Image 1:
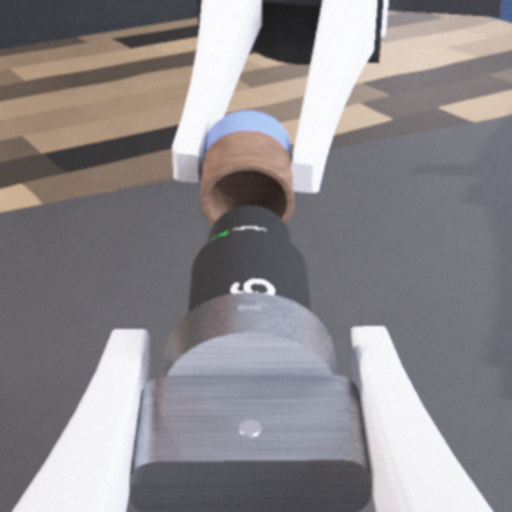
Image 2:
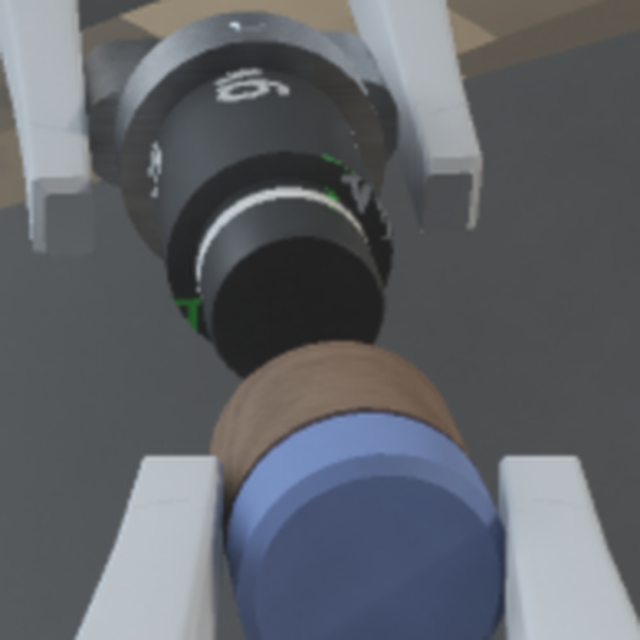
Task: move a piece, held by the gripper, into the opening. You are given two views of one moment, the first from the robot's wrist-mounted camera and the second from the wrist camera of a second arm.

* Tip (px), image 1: (249, 238)
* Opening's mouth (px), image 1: (247, 202)
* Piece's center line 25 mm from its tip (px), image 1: (249, 314)
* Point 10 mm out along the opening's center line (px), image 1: (247, 229)
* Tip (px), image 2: (297, 315)
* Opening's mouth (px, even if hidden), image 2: (332, 455)
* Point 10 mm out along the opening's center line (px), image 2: (316, 408)
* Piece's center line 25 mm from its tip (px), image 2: (266, 211)
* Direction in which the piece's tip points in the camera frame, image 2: [0.16, 0.32, -0.94]
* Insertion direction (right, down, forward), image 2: [0.16, 0.24, -0.96]
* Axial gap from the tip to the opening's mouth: 19.7 mm
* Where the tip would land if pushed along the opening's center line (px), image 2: (328, 399)
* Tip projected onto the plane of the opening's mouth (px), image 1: (248, 183)

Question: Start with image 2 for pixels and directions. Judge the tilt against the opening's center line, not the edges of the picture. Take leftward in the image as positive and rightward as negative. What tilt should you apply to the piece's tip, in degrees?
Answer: -2°

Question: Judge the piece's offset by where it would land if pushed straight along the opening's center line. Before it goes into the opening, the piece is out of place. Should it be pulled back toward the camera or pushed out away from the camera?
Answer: Pushed out

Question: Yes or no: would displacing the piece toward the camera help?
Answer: No

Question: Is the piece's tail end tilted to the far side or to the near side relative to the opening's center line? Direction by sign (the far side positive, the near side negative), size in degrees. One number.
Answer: -4

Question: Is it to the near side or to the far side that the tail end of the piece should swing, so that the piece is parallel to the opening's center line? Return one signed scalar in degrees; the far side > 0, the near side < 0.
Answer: 4
